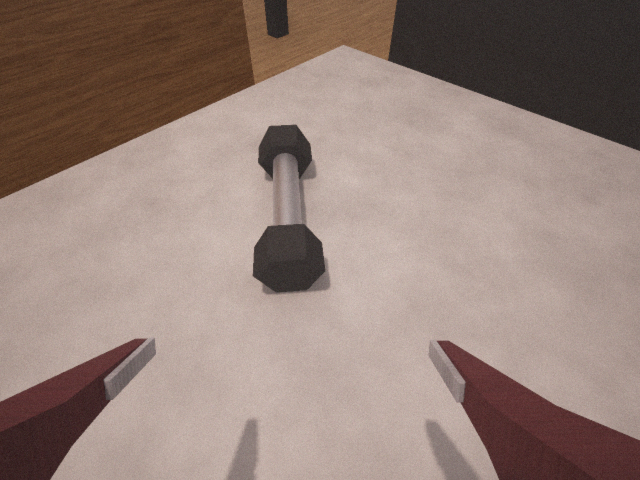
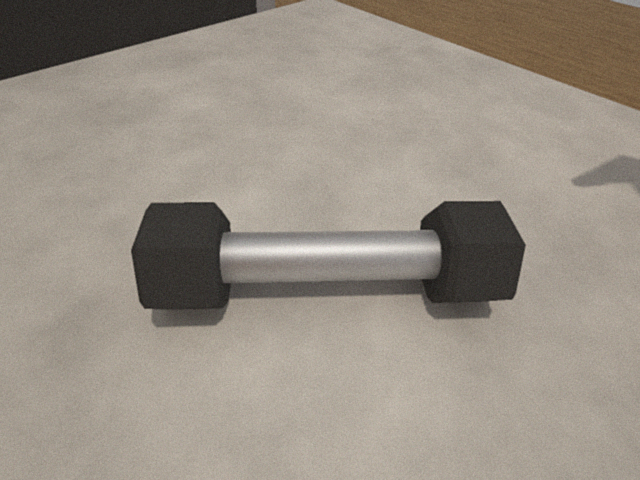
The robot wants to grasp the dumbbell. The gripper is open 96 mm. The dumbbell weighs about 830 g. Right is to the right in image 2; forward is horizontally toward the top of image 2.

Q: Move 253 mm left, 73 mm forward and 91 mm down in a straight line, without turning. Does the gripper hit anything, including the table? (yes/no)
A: no
